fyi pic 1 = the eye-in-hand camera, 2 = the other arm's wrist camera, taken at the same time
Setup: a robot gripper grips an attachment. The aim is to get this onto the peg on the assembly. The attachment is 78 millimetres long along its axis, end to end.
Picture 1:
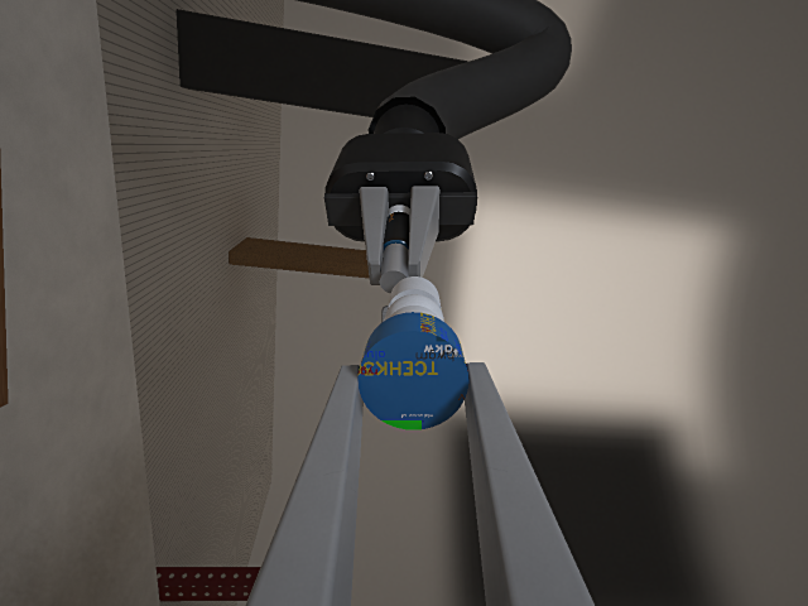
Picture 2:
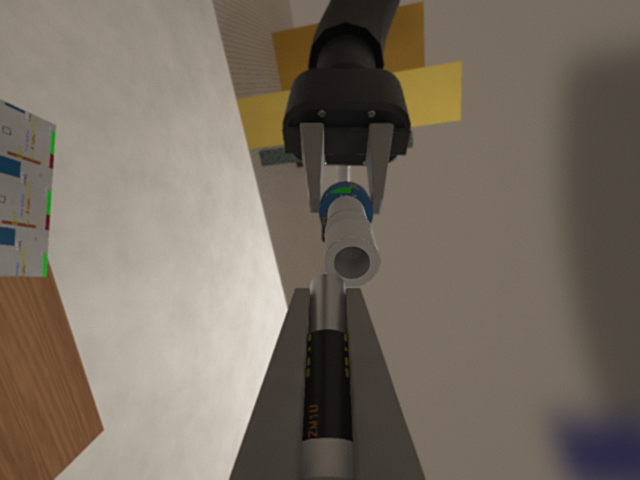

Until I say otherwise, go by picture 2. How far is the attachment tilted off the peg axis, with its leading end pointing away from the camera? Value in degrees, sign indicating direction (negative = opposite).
-21

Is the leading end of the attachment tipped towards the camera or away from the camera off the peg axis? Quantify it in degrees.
21 degrees towards

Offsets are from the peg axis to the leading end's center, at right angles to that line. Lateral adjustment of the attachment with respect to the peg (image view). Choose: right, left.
Left

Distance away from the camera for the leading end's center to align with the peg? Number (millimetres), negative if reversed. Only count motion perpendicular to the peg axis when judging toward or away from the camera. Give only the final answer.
4.5

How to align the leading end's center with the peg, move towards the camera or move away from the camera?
Away
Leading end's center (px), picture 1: (414, 300)
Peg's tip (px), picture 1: (394, 282)
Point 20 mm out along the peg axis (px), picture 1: (391, 309)
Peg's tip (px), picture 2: (327, 284)
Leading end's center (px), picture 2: (351, 263)
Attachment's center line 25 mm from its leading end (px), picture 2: (349, 239)
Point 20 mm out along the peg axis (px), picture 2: (327, 248)
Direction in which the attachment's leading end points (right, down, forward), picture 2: [-0.02, 0.39, -0.92]
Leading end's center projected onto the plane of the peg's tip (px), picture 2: (352, 276)
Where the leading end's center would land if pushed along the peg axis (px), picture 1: (414, 290)
